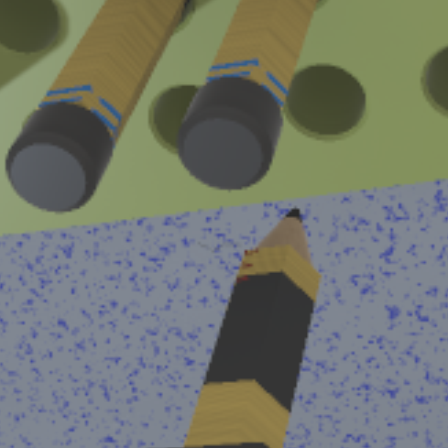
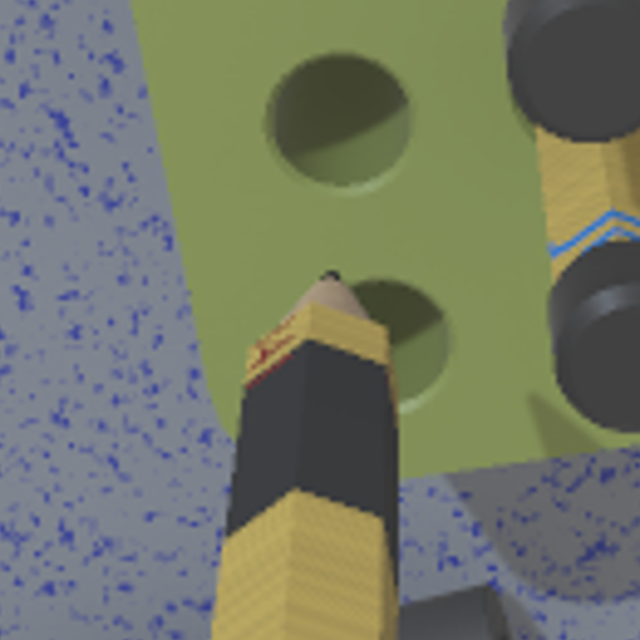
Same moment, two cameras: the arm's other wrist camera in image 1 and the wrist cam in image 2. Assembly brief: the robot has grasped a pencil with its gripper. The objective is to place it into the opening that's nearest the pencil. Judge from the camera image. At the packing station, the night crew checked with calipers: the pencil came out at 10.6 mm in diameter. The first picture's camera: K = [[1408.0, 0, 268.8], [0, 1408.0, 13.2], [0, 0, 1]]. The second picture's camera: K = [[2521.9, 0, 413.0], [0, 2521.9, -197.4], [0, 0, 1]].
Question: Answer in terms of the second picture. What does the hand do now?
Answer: It's lined up and straight, so push it straight in.

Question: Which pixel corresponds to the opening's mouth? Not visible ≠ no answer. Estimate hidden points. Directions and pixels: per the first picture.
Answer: x=325, y=102

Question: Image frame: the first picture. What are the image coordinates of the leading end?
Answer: x=295, y=211

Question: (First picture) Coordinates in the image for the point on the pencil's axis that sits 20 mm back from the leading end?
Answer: x=268, y=311

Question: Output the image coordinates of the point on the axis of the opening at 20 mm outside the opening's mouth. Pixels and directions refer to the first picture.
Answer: x=304, y=177

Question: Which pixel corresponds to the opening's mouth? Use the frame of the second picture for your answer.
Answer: x=341, y=124

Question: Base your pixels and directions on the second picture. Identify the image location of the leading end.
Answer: x=331, y=276

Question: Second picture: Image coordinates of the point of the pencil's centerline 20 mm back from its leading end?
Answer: x=321, y=417

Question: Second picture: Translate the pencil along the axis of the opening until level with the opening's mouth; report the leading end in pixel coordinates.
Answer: x=342, y=124

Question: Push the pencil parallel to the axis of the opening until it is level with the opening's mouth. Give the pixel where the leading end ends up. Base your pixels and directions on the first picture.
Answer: x=325, y=102
